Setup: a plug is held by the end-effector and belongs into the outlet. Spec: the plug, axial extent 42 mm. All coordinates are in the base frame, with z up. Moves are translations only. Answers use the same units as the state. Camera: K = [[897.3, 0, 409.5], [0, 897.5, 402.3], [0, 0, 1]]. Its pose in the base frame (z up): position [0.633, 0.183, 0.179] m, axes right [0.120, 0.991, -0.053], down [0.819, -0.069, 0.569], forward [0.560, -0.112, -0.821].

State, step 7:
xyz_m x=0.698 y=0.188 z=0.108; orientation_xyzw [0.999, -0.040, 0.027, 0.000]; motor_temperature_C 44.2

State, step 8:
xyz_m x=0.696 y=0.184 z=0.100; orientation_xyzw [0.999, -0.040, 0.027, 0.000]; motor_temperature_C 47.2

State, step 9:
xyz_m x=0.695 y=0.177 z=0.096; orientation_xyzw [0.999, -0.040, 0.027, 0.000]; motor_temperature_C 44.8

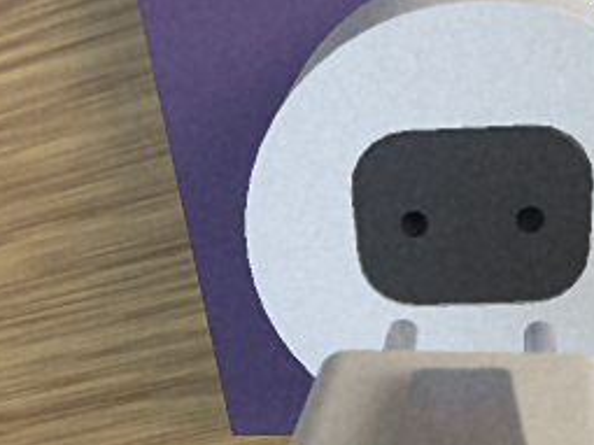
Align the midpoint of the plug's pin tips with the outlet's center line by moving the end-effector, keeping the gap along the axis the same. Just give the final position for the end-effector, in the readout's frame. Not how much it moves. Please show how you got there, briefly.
Now at x=0.695 y=0.177 z=0.096
Move by x=-0.004 y=0.001 z=0.000
x: 0.695 - 0.004 = 0.691
y: 0.177 + 0.001 = 0.178
z: 0.096 + 0.000 = 0.096
Answer: x=0.691 y=0.178 z=0.096
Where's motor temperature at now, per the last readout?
44.8 C
